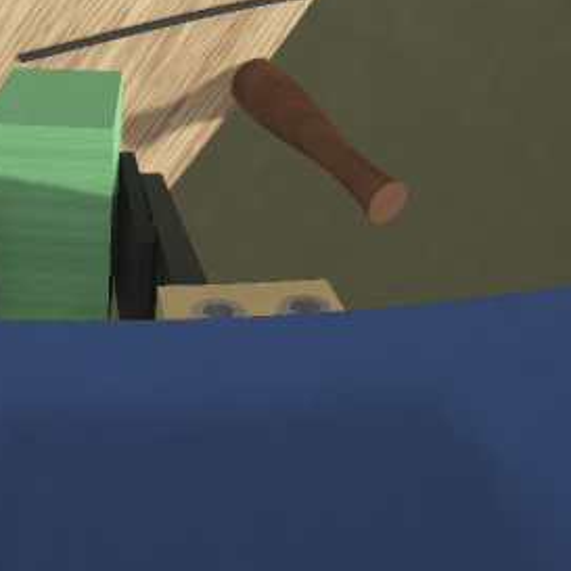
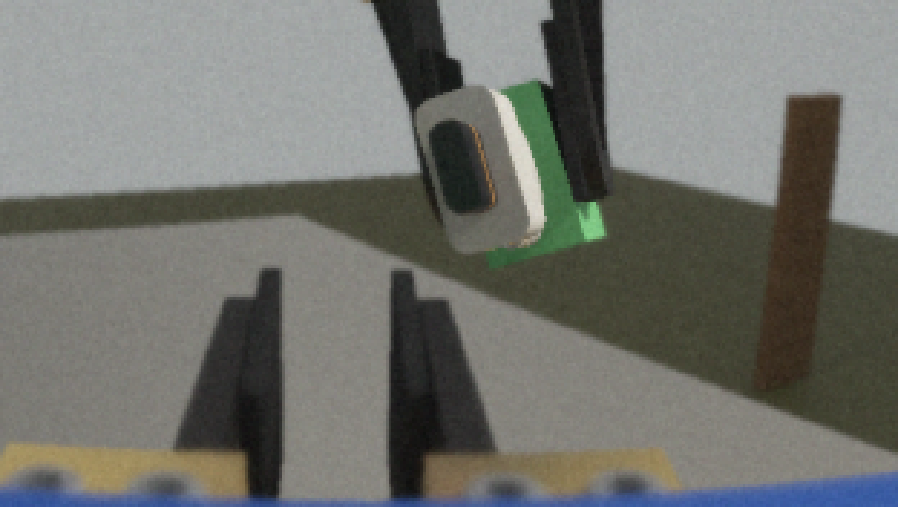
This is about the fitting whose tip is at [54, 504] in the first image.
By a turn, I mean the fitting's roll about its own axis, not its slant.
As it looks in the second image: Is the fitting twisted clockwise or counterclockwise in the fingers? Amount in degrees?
6° counterclockwise
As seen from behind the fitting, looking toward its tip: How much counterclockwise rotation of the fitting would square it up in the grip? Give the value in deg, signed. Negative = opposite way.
6
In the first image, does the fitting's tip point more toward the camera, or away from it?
away
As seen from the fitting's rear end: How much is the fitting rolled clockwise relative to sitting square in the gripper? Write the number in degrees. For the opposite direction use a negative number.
6
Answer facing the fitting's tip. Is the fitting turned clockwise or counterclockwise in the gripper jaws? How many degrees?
6° counterclockwise
